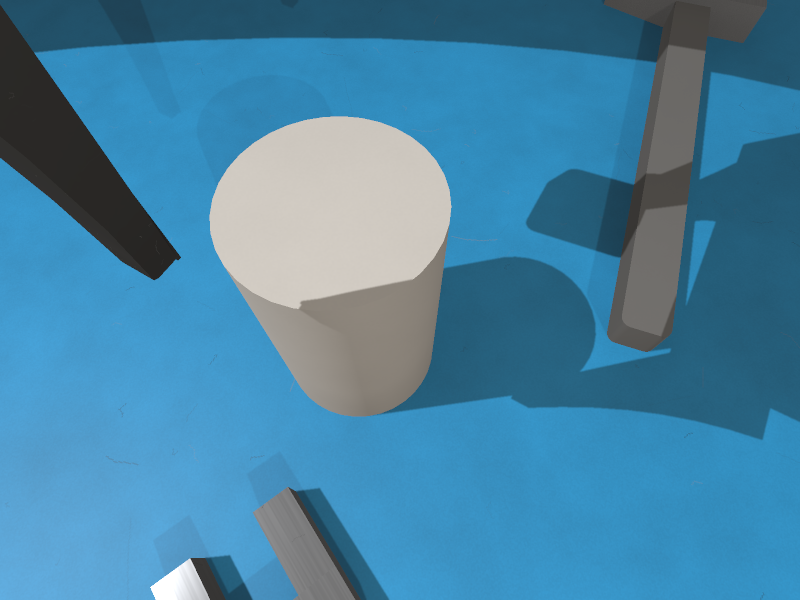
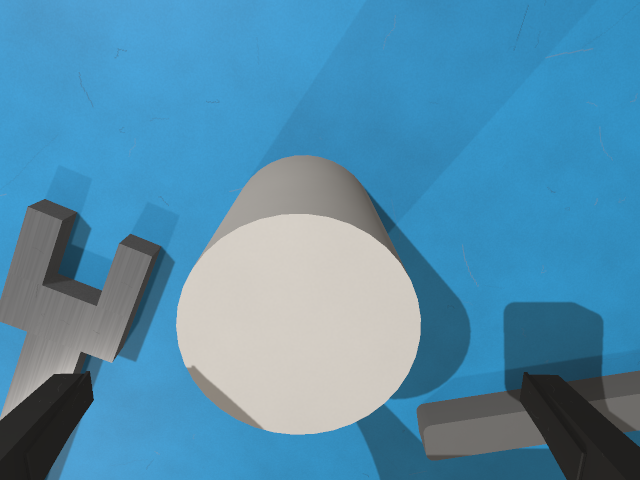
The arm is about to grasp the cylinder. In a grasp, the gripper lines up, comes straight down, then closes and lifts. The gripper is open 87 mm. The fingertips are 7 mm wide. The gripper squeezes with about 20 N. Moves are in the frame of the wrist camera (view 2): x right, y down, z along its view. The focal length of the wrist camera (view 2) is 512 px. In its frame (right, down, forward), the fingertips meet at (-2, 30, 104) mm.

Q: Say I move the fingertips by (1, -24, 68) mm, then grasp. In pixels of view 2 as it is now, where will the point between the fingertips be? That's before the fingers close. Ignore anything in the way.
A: (316, 256)

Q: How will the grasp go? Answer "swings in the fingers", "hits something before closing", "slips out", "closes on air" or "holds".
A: holds
